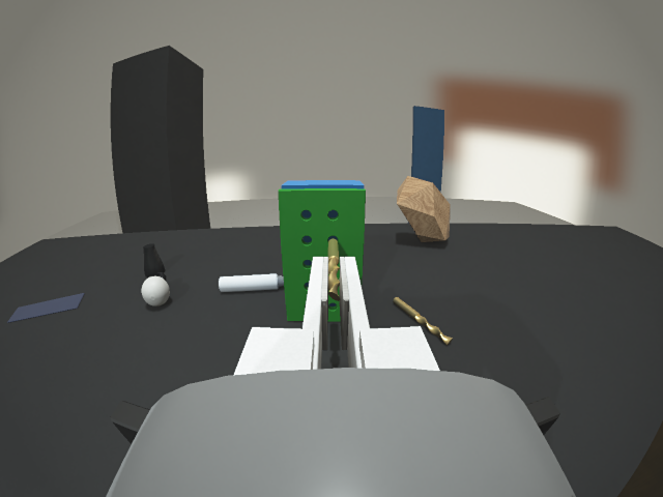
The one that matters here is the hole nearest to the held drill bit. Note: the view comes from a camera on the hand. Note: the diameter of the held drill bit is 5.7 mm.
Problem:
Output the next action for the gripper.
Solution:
It's lined up and straight, so push it straight in.
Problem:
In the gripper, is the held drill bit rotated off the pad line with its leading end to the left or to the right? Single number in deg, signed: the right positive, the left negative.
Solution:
0
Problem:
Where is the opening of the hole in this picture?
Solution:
[332, 240]
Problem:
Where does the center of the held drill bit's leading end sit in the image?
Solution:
[333, 243]
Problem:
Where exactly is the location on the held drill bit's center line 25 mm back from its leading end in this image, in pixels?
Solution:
[333, 259]
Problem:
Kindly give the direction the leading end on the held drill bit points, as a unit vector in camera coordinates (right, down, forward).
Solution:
[0.00, -0.35, 0.94]
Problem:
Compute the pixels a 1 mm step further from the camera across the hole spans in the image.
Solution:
1.6
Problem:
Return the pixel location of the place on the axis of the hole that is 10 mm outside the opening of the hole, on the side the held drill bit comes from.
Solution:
[333, 246]
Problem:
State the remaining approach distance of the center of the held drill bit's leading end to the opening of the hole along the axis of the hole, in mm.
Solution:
4.1 mm
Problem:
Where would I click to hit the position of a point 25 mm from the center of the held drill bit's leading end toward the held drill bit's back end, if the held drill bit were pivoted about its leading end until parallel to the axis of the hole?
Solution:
[333, 259]
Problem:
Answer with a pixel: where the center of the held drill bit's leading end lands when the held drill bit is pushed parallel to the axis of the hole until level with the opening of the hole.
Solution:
[332, 240]
